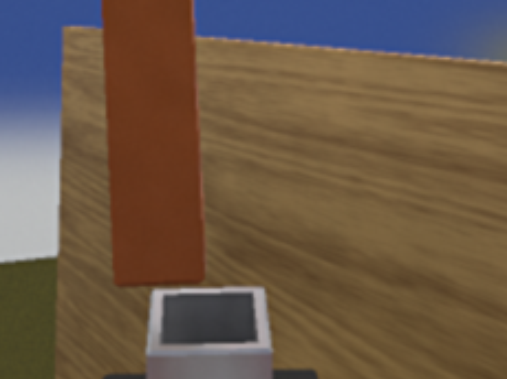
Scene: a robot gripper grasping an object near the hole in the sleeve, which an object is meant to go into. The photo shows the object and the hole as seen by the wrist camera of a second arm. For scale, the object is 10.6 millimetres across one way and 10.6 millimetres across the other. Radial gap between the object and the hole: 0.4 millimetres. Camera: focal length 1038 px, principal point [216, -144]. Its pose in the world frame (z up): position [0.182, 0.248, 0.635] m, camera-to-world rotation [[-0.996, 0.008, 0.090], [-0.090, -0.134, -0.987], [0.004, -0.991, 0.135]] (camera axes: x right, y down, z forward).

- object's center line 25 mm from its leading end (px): [152, 63]
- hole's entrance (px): [208, 317]
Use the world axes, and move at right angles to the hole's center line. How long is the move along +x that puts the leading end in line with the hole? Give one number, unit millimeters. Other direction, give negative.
-5
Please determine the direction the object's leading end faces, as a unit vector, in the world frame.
[-0.05, -0.06, -1.00]
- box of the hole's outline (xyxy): [159, 291, 258, 345]
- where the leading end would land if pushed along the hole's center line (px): [163, 318]
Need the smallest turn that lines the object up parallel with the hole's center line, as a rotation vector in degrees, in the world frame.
[-10, -3, 1]
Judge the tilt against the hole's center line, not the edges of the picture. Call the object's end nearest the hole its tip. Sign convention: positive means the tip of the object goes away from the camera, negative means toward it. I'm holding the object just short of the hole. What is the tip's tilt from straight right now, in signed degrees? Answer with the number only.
-10
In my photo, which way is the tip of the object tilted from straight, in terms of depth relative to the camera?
Toward the camera
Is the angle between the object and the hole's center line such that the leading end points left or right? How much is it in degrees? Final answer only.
right, 2 deg
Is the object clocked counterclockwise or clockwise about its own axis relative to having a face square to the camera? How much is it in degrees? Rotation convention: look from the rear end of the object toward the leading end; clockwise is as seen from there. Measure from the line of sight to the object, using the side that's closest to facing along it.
clockwise, 4 deg
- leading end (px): [162, 272]
